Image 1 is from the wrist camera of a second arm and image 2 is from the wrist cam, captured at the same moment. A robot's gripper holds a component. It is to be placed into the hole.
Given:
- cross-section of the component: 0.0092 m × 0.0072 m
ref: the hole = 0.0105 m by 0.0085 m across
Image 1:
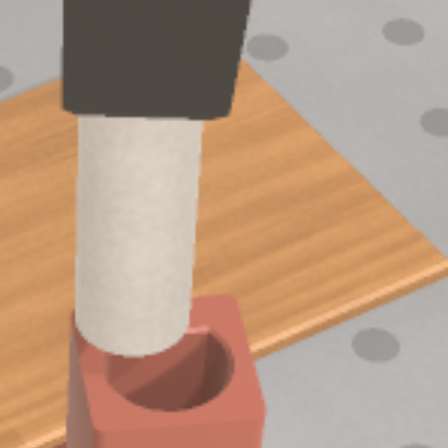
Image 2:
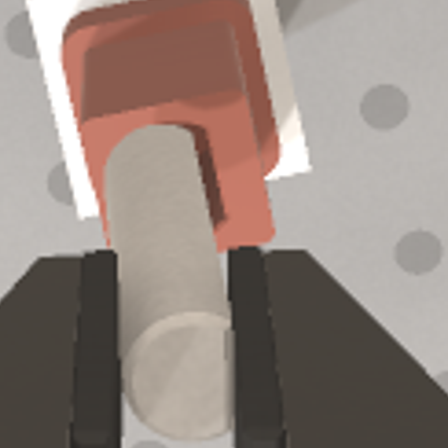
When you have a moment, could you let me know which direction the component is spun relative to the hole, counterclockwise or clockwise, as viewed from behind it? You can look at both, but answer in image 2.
Clockwise

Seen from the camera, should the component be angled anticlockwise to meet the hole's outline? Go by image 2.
Yes

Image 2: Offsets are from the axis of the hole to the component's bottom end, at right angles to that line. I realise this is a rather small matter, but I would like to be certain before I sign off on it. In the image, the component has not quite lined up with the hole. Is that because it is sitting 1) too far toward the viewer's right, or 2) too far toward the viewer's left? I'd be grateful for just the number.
2

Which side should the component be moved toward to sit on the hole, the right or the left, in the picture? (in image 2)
right

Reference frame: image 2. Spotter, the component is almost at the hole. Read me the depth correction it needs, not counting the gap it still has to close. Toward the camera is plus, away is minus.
-3.2 mm

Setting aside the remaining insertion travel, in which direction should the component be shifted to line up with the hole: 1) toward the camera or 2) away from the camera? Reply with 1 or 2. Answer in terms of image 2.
2

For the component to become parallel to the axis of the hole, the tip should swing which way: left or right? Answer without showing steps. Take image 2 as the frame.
Right

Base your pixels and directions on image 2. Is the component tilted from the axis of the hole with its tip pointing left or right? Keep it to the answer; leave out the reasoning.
Left
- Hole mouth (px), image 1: (166, 361)
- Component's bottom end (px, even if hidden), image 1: (131, 321)
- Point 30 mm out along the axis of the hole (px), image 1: (190, 84)
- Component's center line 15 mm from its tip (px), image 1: (137, 180)
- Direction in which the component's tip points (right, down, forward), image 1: [0.08, 0.68, 0.73]
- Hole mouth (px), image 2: (178, 182)
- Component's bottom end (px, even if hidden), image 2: (160, 175)
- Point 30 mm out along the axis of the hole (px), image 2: (191, 336)
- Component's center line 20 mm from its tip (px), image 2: (175, 270)
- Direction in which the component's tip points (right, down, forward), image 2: [-0.03, -0.28, 0.96]
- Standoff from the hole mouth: 6.3 mm
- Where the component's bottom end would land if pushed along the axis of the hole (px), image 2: (158, 147)
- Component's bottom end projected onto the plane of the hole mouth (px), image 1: (128, 374)
